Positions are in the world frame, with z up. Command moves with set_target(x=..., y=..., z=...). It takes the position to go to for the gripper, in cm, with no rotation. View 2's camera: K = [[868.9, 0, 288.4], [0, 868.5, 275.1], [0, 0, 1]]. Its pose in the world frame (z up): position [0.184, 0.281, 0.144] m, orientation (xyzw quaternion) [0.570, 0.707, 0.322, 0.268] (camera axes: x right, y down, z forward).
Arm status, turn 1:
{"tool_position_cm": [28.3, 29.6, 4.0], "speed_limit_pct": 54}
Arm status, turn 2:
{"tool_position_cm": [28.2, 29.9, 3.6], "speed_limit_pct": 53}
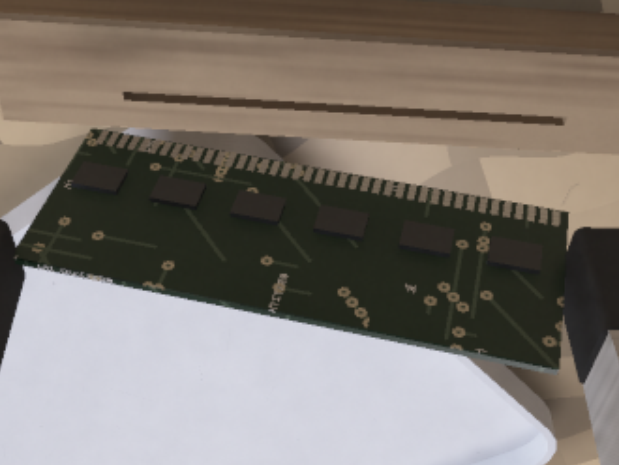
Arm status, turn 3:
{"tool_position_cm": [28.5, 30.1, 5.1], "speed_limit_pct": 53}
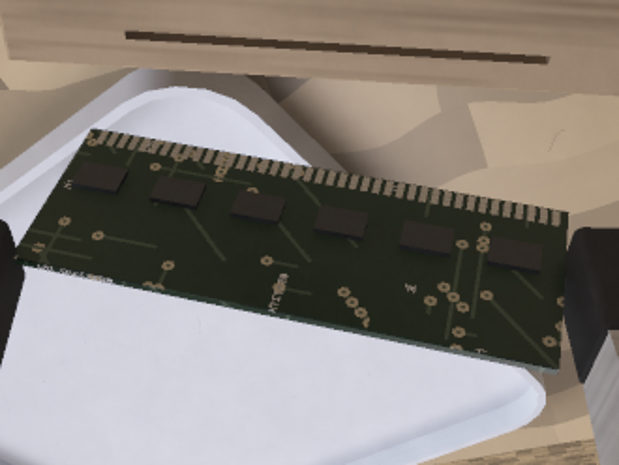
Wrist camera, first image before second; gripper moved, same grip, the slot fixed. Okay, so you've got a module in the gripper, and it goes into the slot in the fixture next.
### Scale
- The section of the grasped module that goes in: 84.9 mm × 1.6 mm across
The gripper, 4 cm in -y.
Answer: set_target(x=28.5, y=26.1, z=5.1)
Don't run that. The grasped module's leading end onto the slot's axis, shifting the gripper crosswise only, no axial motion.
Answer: set_target(x=28.3, y=30.5, z=5.1)
